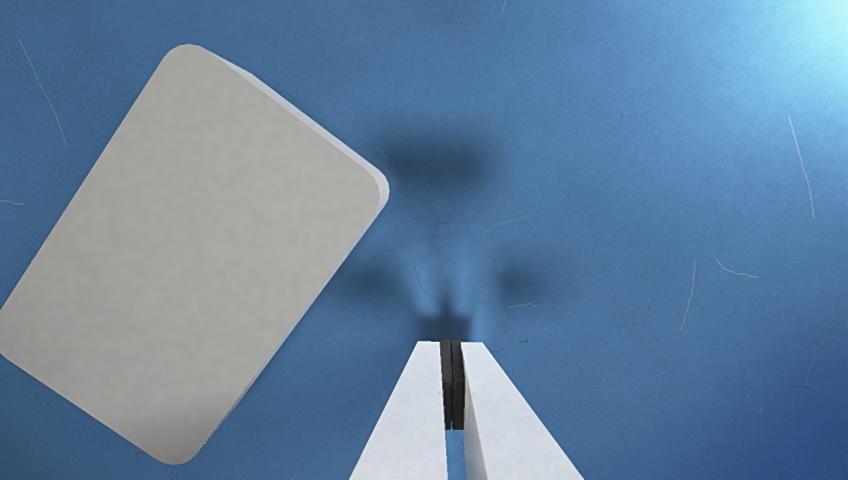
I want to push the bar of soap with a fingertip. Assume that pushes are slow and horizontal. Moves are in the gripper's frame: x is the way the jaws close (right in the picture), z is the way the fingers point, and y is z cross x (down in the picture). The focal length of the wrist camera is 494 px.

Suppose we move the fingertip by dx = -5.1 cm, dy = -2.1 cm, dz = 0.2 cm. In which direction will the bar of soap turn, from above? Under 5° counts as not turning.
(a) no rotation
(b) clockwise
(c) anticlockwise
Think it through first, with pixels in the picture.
The push goes from [449, 361] to [238, 272].
In the picture, it goes mostly left.
The center of mass is at [205, 257]. Projected to the push's height, it's at [210, 255].
The push's line passes through the center of mass.
Pushing left, through the center of mass, slides it with almost no turn.
Answer: a

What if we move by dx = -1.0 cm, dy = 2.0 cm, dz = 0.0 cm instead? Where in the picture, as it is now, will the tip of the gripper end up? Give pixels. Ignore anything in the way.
[409, 434]
